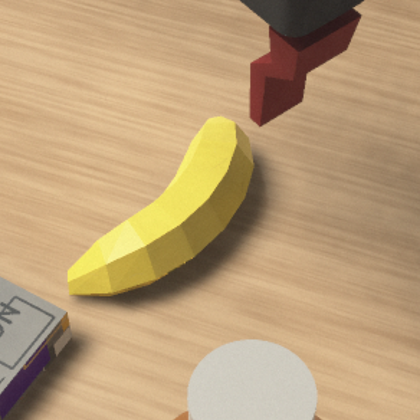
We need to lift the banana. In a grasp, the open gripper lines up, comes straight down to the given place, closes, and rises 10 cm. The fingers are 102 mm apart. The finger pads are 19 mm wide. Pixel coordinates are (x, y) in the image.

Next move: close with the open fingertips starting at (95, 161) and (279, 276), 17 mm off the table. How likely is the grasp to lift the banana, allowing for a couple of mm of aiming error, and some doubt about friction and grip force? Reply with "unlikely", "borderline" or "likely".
borderline
